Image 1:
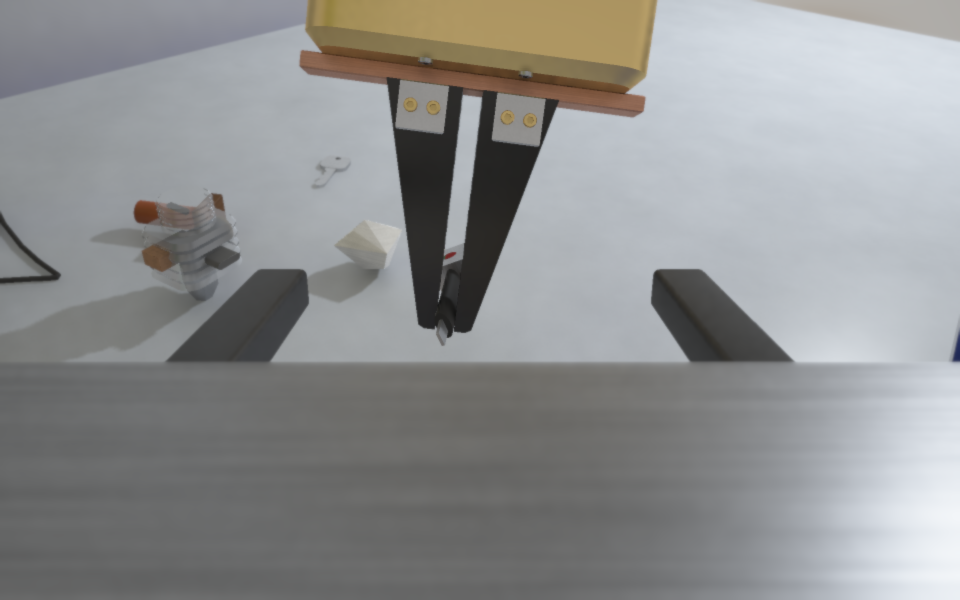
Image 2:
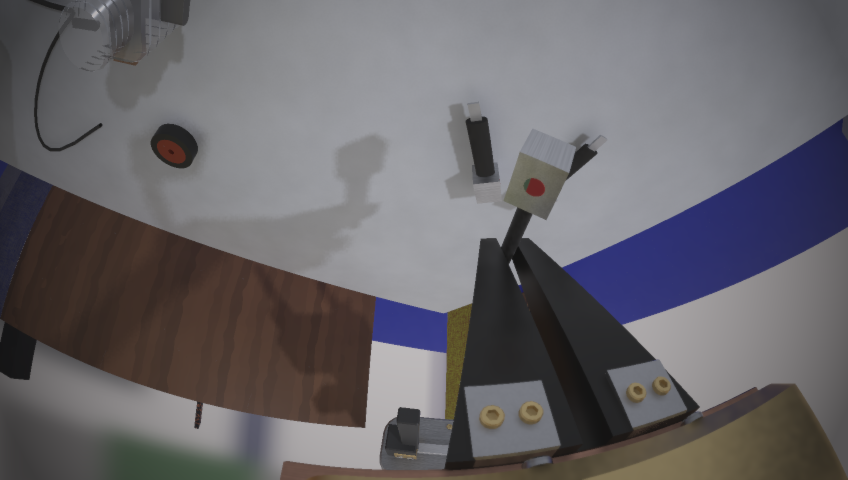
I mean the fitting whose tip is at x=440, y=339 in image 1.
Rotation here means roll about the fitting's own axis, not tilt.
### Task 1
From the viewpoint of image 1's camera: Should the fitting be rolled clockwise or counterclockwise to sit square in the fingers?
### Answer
Clockwise

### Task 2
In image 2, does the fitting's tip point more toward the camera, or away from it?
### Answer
Away

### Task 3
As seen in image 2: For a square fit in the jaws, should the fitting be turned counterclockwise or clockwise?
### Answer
Counterclockwise

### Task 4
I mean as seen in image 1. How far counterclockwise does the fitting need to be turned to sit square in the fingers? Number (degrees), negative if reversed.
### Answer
-29.7

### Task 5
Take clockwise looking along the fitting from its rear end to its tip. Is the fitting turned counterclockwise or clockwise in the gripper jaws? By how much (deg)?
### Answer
Clockwise, 29.7°
